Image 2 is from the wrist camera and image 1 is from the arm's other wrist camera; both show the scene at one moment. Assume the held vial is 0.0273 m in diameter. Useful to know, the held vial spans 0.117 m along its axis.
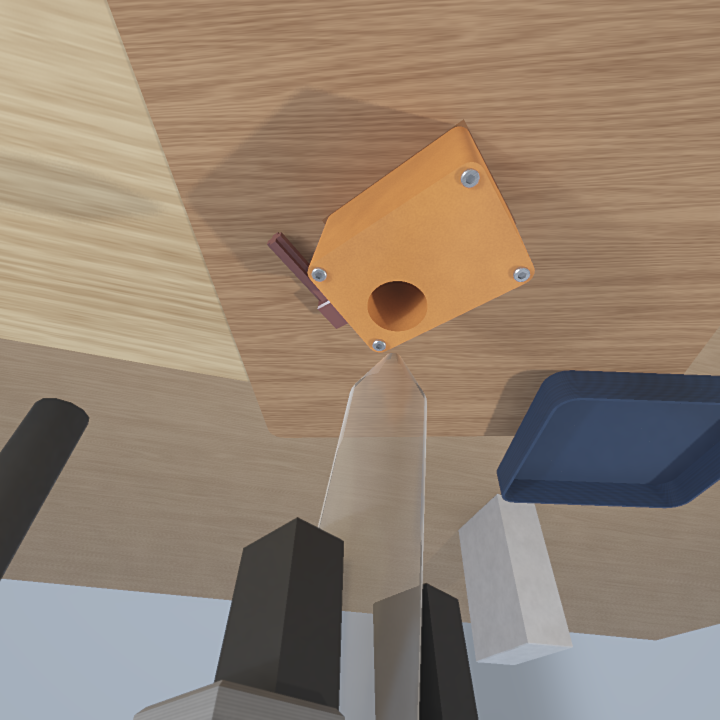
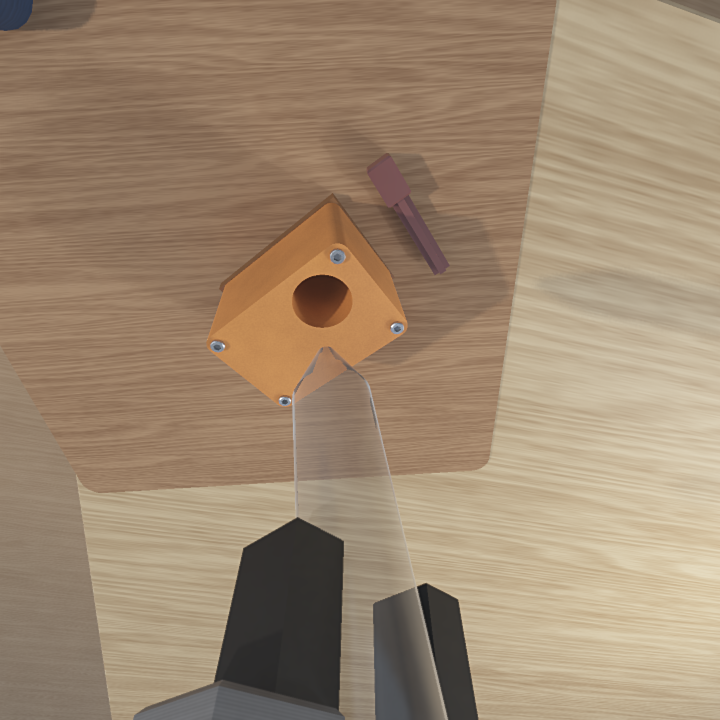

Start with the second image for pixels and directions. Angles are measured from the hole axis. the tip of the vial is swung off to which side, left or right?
left
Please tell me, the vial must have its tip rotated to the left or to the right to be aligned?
To the right.
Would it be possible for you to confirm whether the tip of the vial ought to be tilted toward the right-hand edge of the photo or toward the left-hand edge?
It ought to be tilted toward the right-hand edge.
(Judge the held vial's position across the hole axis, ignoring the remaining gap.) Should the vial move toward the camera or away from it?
toward
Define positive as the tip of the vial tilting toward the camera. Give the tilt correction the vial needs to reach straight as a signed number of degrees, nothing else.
-3
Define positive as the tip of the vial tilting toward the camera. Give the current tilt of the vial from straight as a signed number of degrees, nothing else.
3
